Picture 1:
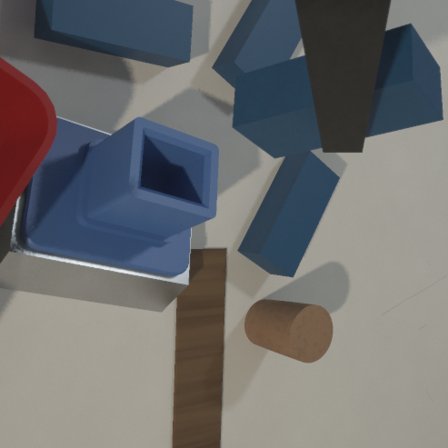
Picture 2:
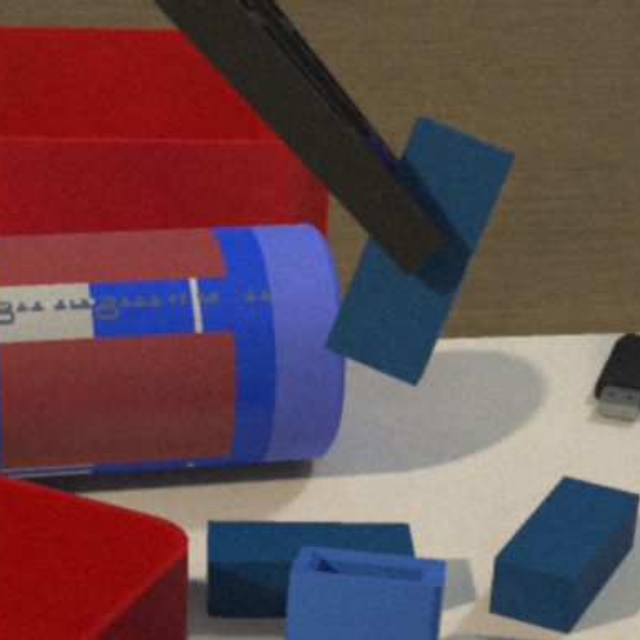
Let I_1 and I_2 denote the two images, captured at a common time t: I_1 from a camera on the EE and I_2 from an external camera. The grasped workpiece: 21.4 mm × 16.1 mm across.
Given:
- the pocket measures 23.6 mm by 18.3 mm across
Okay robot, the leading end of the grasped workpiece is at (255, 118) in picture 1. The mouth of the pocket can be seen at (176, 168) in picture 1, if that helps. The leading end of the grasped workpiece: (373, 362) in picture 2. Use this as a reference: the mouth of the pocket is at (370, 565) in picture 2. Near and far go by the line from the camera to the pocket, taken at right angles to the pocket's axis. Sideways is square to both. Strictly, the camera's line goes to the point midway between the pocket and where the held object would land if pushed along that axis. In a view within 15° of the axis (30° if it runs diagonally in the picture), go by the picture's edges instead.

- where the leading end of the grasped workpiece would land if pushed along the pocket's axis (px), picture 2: (355, 564)

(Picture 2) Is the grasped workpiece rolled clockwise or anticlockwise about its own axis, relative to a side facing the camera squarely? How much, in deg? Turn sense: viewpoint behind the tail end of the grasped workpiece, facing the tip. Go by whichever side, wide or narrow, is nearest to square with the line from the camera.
3° clockwise
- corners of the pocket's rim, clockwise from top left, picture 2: (321, 552), (425, 562), (420, 580), (313, 569)
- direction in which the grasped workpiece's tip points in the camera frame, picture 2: [-0.37, 0.88, 0.30]

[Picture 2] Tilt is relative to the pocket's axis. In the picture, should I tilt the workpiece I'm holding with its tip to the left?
No

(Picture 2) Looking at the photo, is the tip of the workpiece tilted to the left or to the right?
To the left.
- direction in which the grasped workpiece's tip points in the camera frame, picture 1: [-0.89, 0.17, 0.44]
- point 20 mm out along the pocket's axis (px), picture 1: (212, 149)

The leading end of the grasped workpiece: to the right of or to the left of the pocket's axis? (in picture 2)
left
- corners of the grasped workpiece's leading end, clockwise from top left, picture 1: (235, 76), (276, 110), (274, 158), (231, 127)

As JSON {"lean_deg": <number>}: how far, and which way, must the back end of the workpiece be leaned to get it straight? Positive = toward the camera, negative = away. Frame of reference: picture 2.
{"lean_deg": -2}
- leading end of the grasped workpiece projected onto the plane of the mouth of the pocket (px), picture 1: (168, 166)
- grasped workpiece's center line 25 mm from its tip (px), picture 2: (418, 254)

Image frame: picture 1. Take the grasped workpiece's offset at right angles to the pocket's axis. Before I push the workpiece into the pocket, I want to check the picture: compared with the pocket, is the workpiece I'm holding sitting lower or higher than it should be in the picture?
higher

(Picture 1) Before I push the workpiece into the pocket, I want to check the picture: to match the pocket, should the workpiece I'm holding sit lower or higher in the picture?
lower
